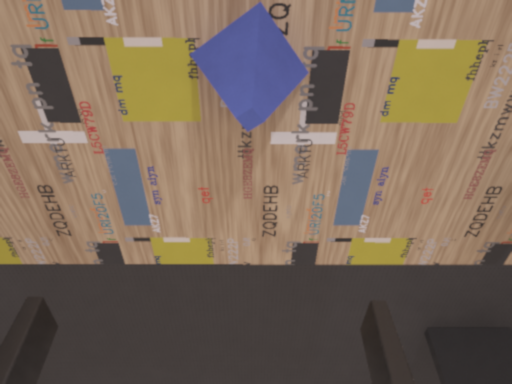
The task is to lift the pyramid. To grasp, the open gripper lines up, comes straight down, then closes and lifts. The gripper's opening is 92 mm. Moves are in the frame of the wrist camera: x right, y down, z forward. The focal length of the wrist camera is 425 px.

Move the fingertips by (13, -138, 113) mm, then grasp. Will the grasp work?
No.
